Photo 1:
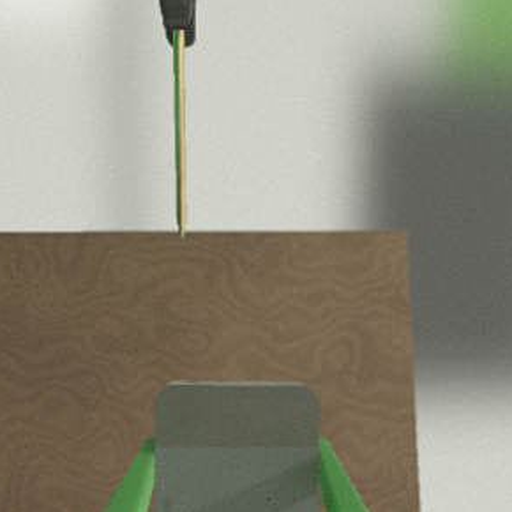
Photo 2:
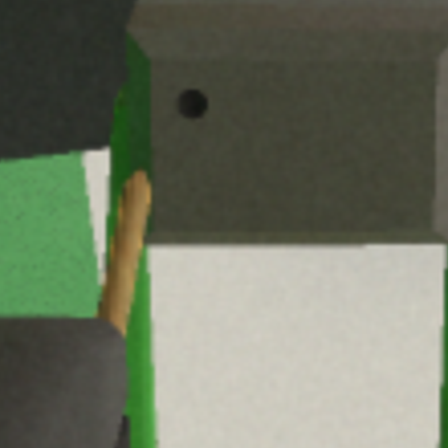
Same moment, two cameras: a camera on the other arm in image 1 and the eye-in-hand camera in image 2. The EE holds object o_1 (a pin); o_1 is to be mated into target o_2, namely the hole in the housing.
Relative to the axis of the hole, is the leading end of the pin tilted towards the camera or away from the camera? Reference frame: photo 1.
Away

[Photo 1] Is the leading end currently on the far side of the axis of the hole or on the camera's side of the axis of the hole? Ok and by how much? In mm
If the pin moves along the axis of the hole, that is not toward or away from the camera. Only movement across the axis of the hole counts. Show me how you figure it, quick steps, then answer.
Photo 1: leading end at (181, 237), hole at (190, 381)
Photo 2: leading end at (141, 171), hole at (192, 104)
Let g be the gap along the axis, d the offset away from photo 1's camera, and s the offset to the right in photo 1
s ≈ -1.5 mm
In photo 1 it looks 24.9 mm out along the axis: 1.0 g + 0.05 d = 24.9
In photo 2 it looks 5.0 mm out along the axis: 0.3 g - 0.92 d - 0.27 s = 5.0
Solving: g = 24.7 mm, d = 3.1 mm
So: Far side, 3.1 mm

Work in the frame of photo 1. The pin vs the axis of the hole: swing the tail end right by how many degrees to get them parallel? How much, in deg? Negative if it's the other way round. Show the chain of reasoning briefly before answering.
Leading end at (181, 237)
30 mm back along its center line: (178, 50)
If it were straight, that would be at (181, 57)
The difference has a component of 2.4 px left
At about 6.02 px/mm, that's 2.4 / 6.02 = 0.4 mm
Its tail end leans asin(0.4 / 30) = 1° that way, so its leading end points right
So: 1

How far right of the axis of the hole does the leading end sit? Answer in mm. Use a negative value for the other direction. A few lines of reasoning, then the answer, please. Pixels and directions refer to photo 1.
Leading end at (181, 237), hole at (190, 381)
Gap along the axis ≈ 24.8 mm
Pushed straight in, it lands at (182, 381)
Its miss has a component of 8.5 px left
Scale that way ≈ 5.73 px/mm
Offset = 8.5 / 5.73 = 1.5 mm
So: -1.5
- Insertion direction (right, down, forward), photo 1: [-0.01, 0.99, 0.12]
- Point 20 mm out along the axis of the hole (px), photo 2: (172, 188)
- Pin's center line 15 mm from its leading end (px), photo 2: (117, 288)
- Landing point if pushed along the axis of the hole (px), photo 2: (170, 68)

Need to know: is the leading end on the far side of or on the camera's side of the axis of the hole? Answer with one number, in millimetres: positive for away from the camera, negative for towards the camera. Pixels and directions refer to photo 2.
-2.4

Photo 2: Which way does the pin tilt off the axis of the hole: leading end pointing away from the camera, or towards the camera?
Towards
